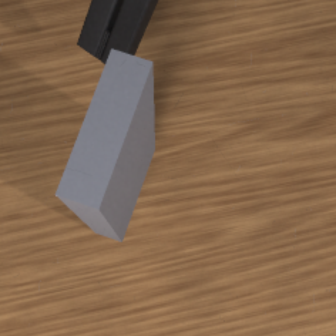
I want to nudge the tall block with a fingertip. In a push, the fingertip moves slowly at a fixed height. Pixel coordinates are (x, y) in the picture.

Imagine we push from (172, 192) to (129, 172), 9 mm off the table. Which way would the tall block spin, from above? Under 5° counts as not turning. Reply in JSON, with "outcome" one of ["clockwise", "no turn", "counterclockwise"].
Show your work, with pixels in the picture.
In the picture, it goes mostly left.
The center of mass is at (118, 166). Projected to the push's height, it's at (125, 187).
The push's line passes above the center of mass.
Pushing left, above the center of mass, turns it counterclockwise.
Answer: {"outcome": "counterclockwise"}
